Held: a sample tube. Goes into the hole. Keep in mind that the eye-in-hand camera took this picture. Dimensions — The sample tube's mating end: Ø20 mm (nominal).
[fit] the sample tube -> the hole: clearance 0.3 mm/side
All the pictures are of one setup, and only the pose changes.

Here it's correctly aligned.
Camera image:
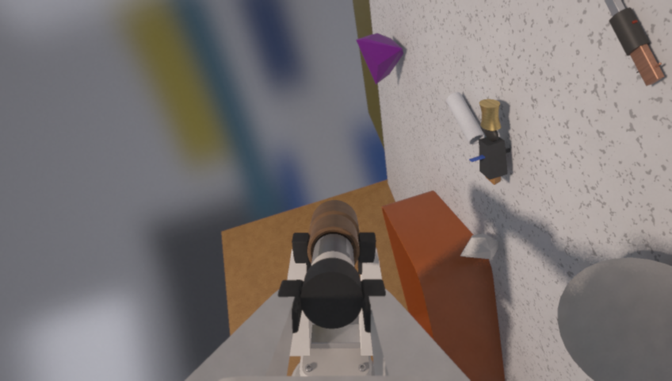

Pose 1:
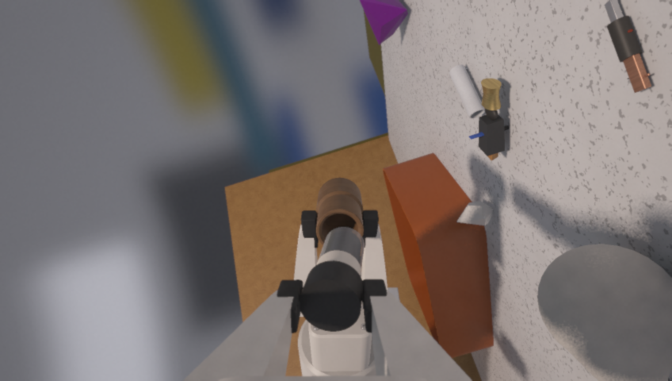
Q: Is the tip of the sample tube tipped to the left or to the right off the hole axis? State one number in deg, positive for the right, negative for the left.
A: 8
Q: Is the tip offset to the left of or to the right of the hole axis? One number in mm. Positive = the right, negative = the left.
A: 2.5
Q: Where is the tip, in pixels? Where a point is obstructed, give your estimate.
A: [344, 243]
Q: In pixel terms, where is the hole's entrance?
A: [339, 231]
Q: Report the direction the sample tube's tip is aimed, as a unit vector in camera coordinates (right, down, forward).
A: [0.14, -0.37, 0.92]
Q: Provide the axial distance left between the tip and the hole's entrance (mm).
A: 20.7 mm

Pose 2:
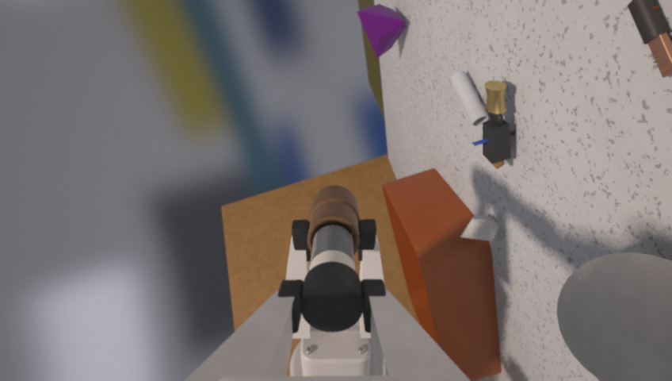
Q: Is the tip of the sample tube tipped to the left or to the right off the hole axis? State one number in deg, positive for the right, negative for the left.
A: 0
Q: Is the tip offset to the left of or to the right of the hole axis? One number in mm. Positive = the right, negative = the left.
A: -0.2
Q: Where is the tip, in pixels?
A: [333, 241]
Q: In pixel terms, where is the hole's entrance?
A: [333, 241]
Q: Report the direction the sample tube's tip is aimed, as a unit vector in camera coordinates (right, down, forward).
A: [0.00, -0.40, 0.92]
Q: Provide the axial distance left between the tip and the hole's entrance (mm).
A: 1.0 mm

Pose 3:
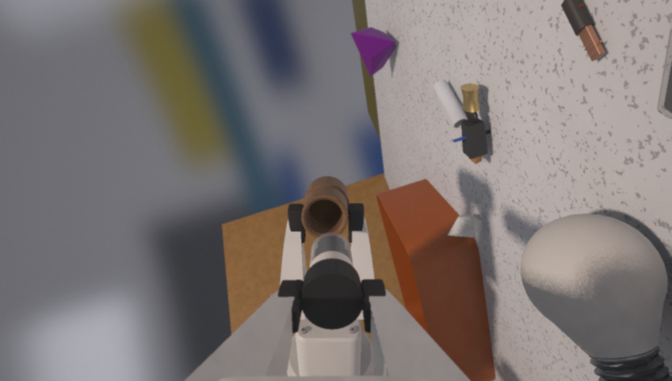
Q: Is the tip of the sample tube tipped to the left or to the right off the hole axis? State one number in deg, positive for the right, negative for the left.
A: -2
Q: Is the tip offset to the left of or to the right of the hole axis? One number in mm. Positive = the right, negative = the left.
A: 5.0
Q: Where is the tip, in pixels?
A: [331, 250]
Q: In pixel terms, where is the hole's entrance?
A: [324, 217]
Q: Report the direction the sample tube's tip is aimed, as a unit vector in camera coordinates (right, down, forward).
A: [-0.02, -0.26, 0.96]
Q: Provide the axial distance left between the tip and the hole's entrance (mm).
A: 24.1 mm

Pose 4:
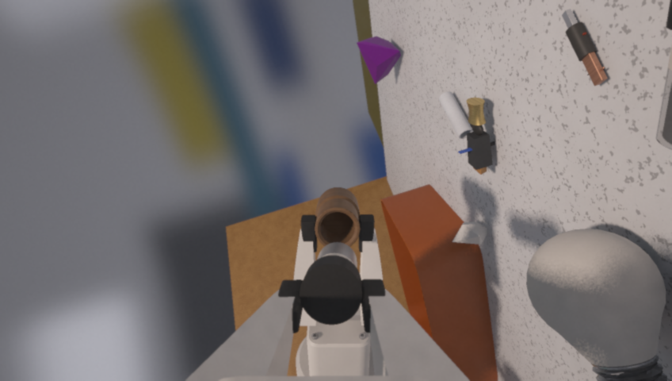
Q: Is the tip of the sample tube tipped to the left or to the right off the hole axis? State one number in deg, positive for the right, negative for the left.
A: 3
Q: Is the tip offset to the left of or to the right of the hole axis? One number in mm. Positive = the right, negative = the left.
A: 0.1
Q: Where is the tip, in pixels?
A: [337, 260]
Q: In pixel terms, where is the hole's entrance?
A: [337, 229]
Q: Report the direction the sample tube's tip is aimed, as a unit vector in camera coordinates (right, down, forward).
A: [0.05, -0.09, 0.99]
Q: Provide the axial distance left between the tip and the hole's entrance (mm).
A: 30.8 mm

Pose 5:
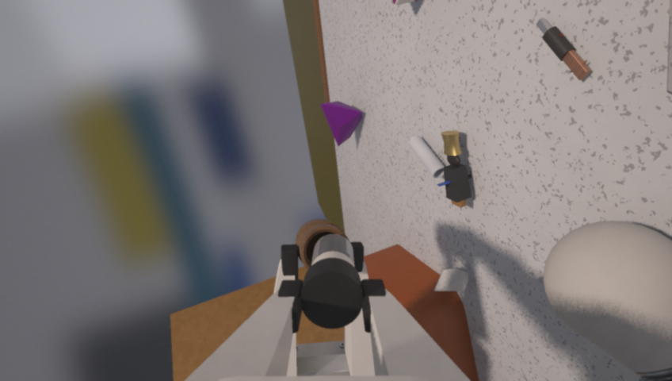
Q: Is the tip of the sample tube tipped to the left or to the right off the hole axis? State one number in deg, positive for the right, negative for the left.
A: 8
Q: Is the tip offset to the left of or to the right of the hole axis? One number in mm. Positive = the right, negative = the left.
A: 3.3
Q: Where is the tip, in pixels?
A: [333, 251]
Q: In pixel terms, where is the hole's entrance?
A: [326, 251]
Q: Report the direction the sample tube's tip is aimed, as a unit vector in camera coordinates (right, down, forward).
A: [0.01, -0.23, 0.97]
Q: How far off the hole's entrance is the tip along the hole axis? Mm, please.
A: Hard to tell when looking along the axis: probably 0 to 16 mm. A side view would help.

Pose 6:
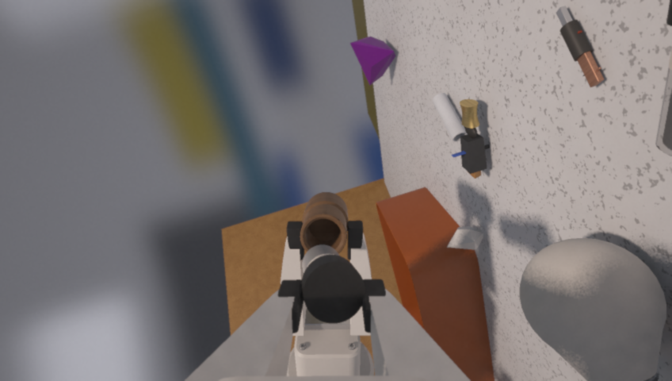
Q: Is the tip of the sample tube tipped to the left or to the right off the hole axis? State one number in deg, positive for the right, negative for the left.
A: -7
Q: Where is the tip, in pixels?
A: [321, 263]
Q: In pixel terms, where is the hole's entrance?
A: [323, 236]
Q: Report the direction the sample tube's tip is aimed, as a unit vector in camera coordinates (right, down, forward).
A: [-0.14, -0.05, 0.99]
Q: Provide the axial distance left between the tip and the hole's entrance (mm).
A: 21.5 mm

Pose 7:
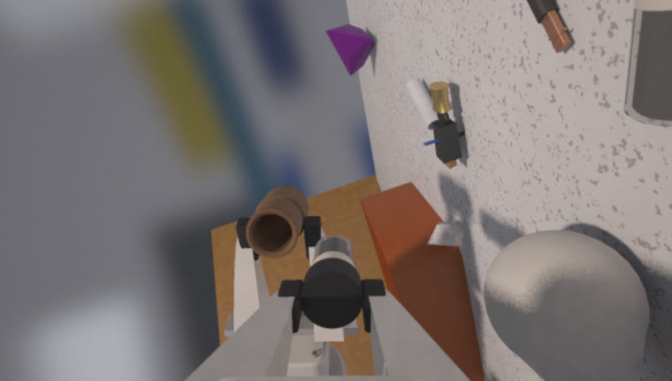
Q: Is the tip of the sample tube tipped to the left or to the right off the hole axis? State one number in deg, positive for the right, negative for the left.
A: 0
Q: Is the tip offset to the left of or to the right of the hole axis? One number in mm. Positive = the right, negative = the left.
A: 33.0
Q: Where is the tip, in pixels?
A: [334, 251]
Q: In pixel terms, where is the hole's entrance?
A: [271, 234]
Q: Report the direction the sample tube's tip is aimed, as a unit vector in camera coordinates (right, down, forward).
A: [0.01, -0.23, 0.97]
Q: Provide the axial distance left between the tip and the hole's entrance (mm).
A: 0.9 mm
